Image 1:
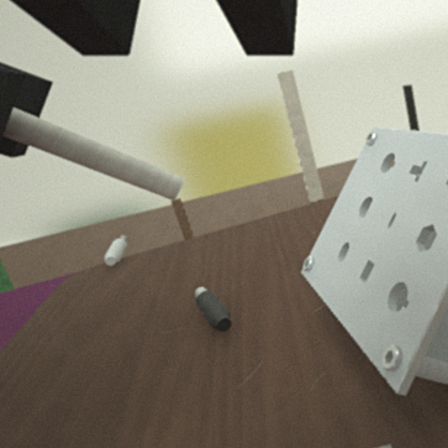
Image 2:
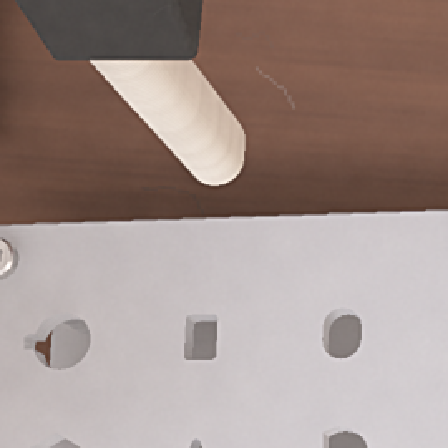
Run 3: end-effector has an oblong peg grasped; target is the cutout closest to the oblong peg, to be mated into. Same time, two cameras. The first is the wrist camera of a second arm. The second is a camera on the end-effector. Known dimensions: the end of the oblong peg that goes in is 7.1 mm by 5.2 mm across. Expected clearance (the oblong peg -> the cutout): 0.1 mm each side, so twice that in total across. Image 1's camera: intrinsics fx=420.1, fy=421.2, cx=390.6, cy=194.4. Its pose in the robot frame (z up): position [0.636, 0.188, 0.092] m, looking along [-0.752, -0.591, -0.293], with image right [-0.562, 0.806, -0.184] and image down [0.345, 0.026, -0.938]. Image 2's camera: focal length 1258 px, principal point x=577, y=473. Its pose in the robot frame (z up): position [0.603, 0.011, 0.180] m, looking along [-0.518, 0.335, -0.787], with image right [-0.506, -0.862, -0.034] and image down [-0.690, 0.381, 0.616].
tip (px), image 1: x=179, y=189
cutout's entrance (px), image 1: x=343, y=252
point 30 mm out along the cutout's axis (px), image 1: x=263, y=219
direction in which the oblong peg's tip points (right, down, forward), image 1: [0.77, 0.40, 0.51]
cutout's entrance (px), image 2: x=341, y=333
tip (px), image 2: x=217, y=150
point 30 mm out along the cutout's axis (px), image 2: x=277, y=257
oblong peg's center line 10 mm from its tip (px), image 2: x=175, y=100
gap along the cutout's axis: 55.0 mm
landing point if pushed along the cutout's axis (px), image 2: x=354, y=321
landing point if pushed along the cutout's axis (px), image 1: x=339, y=254
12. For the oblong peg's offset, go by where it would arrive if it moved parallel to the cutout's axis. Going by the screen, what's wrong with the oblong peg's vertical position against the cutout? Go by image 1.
It's low
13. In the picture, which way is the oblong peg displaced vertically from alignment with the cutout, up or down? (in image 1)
Down
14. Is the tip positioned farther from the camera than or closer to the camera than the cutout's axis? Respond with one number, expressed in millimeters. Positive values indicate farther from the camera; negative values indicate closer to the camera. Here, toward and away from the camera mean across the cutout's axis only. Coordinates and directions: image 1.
2.0
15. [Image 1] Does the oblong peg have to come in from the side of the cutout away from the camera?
Yes
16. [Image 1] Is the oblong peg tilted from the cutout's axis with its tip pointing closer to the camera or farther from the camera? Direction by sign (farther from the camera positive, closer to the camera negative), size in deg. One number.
1
